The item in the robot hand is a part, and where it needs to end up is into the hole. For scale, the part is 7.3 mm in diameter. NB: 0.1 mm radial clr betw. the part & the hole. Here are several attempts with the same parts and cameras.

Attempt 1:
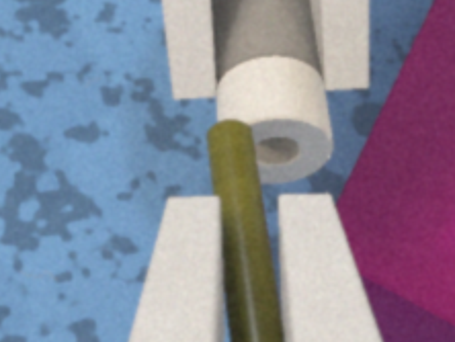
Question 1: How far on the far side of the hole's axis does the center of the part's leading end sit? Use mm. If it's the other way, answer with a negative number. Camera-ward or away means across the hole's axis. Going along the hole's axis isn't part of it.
-7.6

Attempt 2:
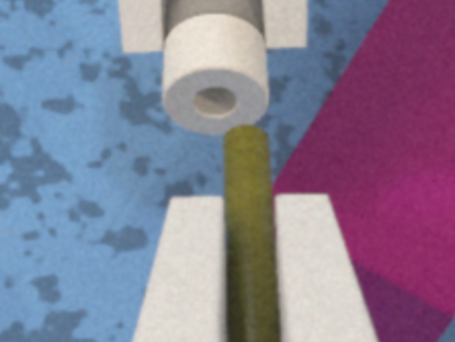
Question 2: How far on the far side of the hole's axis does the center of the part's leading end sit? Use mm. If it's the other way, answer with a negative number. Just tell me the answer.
-7.0
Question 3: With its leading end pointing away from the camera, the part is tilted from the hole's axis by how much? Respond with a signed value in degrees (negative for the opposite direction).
3

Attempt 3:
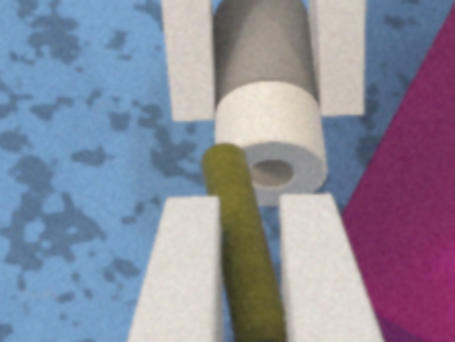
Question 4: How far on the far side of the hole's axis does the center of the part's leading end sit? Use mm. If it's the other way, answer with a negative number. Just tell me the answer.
-6.9
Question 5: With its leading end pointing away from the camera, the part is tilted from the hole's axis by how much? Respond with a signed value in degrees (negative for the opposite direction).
14

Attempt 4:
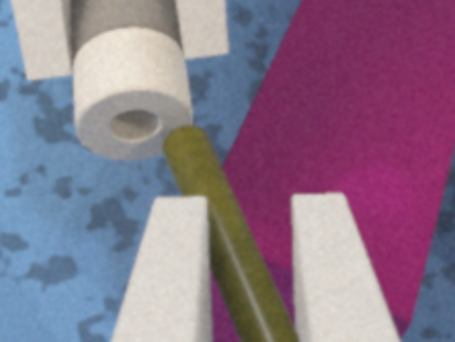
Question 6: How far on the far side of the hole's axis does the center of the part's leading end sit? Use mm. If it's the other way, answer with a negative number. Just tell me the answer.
1.6

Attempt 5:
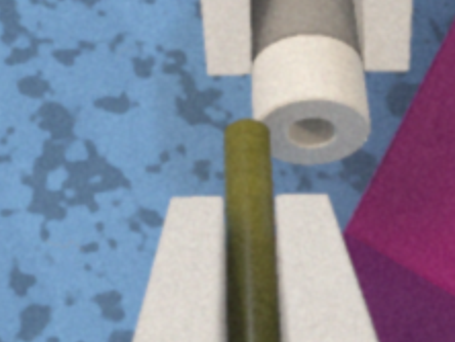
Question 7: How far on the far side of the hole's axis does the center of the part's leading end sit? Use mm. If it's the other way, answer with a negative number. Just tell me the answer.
-2.4
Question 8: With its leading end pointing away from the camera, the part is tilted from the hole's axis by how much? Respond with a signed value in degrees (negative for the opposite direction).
2

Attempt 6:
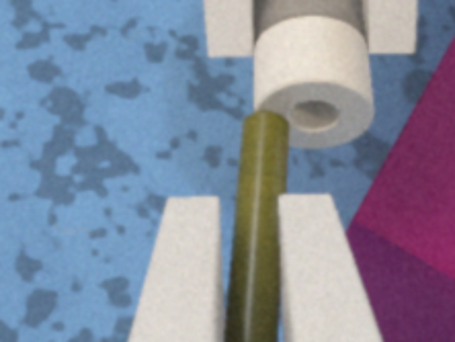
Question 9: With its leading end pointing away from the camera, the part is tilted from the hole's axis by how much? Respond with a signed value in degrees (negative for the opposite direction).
-5

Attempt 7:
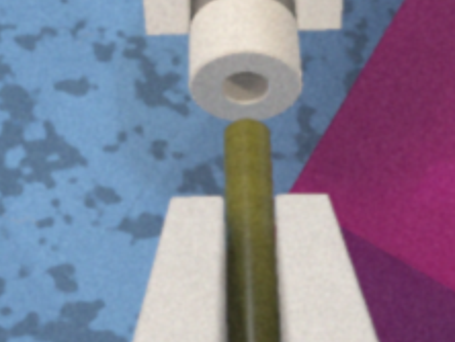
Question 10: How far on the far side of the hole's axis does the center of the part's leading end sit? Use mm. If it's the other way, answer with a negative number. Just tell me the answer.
0.0
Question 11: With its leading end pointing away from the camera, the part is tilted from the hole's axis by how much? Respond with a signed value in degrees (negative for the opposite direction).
0

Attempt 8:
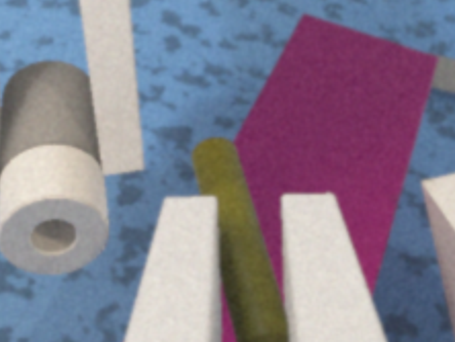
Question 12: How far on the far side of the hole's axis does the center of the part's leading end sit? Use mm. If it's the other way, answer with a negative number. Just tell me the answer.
-14.5
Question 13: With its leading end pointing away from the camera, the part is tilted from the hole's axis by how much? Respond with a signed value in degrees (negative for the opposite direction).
0
